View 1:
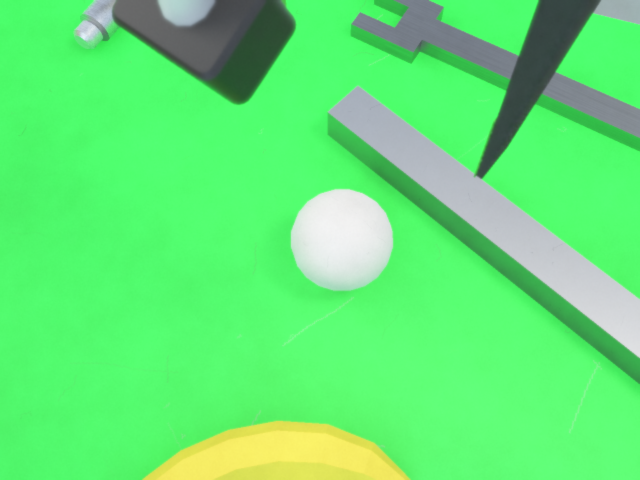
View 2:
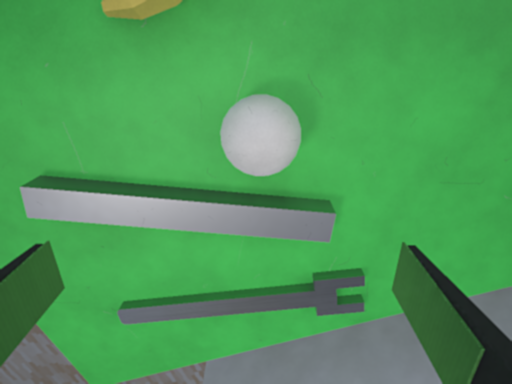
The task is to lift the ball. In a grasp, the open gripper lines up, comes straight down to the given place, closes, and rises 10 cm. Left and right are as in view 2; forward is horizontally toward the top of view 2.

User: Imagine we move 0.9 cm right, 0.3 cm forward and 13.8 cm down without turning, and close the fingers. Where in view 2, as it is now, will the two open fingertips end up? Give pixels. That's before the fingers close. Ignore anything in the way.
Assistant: (187, 136) and (331, 136)

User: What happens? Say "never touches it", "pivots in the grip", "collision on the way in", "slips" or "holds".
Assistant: holds
